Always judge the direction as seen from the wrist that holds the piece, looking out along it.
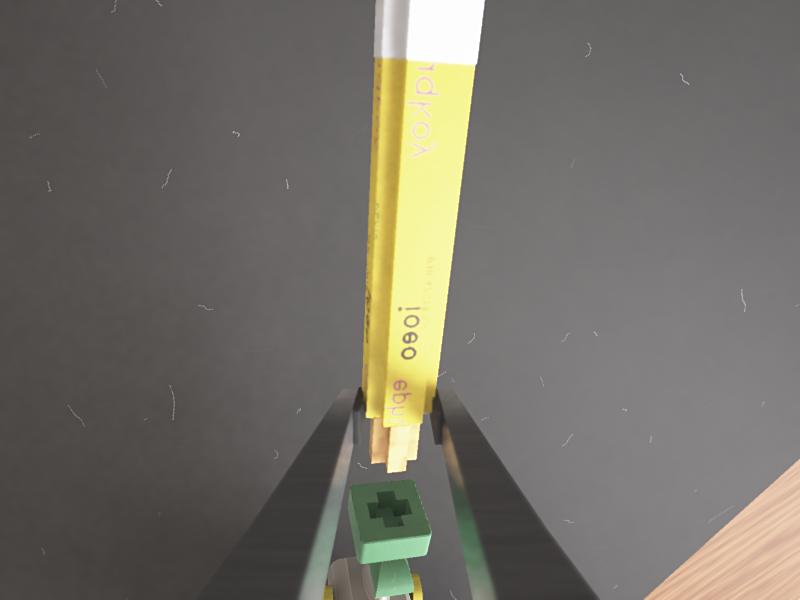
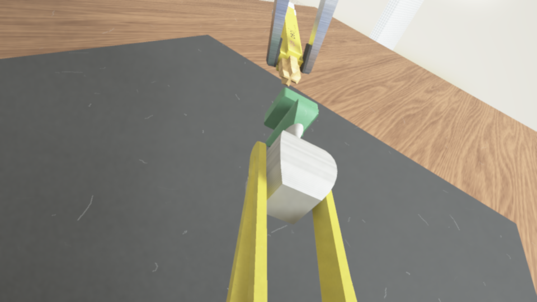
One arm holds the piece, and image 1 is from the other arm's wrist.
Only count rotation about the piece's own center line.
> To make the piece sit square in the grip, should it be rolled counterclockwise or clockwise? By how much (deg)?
Counterclockwise, 3°
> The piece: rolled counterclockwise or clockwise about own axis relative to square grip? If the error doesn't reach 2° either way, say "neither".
Clockwise
